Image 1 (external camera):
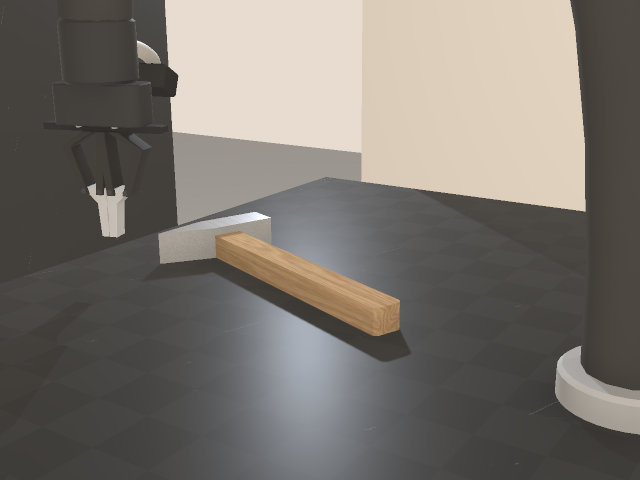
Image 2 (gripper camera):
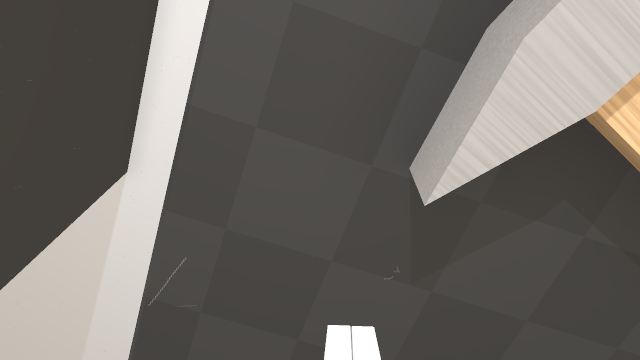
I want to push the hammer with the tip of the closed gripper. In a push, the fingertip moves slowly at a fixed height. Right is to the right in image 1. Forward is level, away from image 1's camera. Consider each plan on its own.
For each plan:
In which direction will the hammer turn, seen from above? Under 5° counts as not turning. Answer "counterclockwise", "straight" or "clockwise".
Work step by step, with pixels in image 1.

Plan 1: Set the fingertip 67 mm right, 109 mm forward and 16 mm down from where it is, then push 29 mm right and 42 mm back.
Center of mass: (231, 240)
Path: (206, 219) to (229, 230)
The line of the push goes through the center of mass.
That leaves almost no lever to turn it.
Answer: straight

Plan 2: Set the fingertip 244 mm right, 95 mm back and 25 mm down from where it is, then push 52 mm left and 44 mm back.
Center of mass: (231, 240)
Path: (397, 297) to (331, 318)
Looking along the push, its line passes 216 mm left of the center of mass.
Pushing on the left turns it clockwise.
Answer: clockwise

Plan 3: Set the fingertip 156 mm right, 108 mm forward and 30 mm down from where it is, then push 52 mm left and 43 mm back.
Center of mass: (231, 240)
Path: (293, 232) to (238, 245)
Looking along the push, its line passes 3 mm left of the center of mass.
That leaves almost no lever to turn it.
Answer: straight

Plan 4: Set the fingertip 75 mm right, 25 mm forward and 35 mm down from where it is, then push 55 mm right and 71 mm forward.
Center of mass: (231, 240)
Path: (203, 262) to (266, 240)
Looking along the push, its line passes 5 mm right of the center of mass.
Pushing on the right turns it counterclockwise.
Answer: counterclockwise

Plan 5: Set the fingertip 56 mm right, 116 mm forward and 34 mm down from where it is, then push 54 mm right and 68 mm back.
Center of mass: (231, 240)
Path: (196, 234) to (243, 253)
The line of the push goes through the center of mass.
That leaves almost no lever to turn it.
Answer: straight
